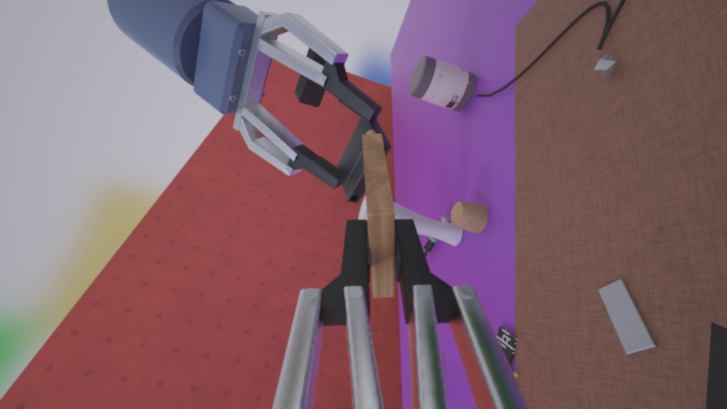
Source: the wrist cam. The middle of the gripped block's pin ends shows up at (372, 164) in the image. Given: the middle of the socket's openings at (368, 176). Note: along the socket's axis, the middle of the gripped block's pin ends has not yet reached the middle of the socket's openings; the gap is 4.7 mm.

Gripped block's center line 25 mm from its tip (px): (375, 189)
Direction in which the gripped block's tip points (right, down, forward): [-0.03, -0.64, 0.77]
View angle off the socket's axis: 42.5°
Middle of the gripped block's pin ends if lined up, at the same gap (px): (369, 180)
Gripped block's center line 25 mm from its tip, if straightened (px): (384, 191)
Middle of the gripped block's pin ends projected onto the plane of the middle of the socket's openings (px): (370, 159)
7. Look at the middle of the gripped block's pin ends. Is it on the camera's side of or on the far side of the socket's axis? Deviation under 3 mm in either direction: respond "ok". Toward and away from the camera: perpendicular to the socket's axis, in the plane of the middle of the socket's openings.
Camera's side
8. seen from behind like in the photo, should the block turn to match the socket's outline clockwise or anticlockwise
clockwise
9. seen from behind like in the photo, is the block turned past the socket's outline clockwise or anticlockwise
anticlockwise
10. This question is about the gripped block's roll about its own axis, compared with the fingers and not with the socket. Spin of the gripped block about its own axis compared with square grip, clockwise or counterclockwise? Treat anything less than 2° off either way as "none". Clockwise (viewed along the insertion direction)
Counterclockwise
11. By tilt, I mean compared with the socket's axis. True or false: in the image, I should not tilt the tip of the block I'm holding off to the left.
False
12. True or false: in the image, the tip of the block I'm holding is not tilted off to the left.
True
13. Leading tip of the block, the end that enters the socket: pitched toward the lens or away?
Away
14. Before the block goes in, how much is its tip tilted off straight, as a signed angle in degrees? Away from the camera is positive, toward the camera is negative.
+9.2°
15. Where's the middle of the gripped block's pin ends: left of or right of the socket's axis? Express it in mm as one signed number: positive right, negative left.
5
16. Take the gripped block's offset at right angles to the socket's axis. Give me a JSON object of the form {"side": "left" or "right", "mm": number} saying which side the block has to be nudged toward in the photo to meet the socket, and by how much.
{"side": "left", "mm": 5}
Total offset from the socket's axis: 13 mm
